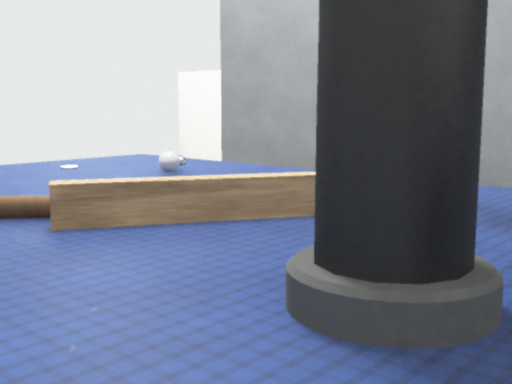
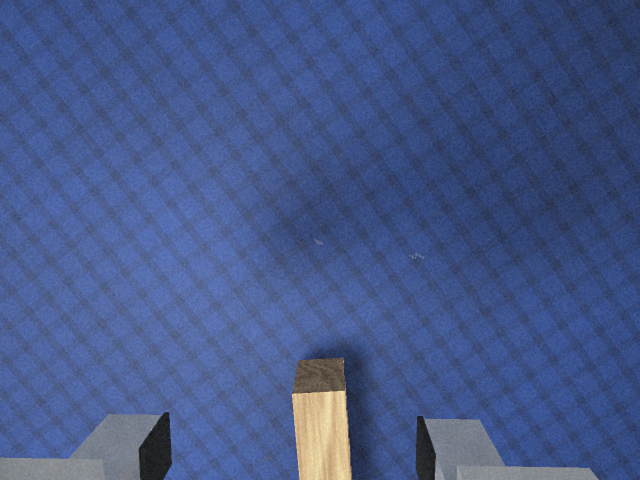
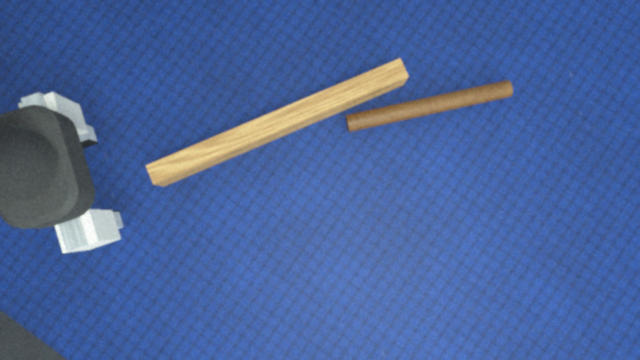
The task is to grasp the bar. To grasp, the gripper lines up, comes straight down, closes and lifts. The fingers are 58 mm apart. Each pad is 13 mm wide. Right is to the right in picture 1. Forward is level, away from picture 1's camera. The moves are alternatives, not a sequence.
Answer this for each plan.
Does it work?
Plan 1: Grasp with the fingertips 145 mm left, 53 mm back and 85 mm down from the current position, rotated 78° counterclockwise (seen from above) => No
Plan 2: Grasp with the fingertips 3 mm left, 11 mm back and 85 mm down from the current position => No
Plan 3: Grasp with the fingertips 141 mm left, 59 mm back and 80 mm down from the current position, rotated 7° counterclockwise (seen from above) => Yes
